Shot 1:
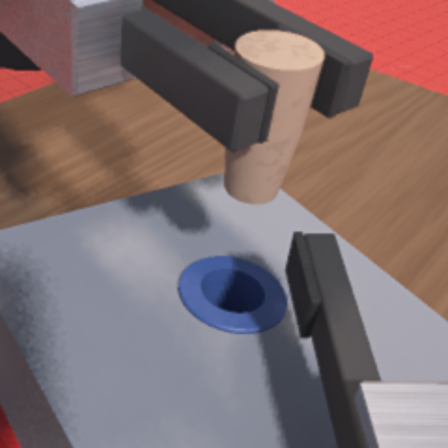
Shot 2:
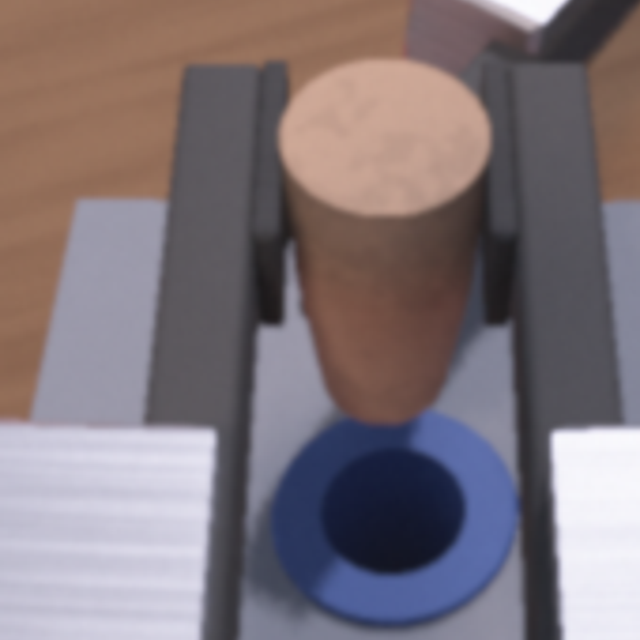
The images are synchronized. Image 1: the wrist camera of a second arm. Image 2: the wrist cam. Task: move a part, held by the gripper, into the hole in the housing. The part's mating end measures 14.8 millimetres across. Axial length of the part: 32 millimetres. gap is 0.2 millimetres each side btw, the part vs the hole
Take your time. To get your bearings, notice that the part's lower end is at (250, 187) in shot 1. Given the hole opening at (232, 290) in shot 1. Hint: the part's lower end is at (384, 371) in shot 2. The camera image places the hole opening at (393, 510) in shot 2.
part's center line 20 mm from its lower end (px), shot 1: (267, 105)
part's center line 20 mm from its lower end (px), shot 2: (384, 232)
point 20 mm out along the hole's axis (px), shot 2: (380, 414)
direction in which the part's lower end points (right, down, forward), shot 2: [0.03, 0.75, 0.67]
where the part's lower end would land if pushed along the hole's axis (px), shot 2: (402, 517)
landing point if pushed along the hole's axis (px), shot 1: (227, 289)
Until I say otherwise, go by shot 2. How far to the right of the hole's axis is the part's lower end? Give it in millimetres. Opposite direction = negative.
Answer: 0.9
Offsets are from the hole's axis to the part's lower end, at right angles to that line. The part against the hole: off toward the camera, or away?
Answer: toward the camera
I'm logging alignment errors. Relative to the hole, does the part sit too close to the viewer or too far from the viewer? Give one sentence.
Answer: It sits too close to the viewer.
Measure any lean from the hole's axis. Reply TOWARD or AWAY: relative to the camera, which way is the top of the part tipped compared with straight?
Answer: AWAY
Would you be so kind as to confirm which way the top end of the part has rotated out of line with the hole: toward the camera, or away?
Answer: Away
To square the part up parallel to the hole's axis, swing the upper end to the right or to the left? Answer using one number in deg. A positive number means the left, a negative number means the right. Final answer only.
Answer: 4
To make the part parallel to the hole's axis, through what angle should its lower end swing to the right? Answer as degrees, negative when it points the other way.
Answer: 4
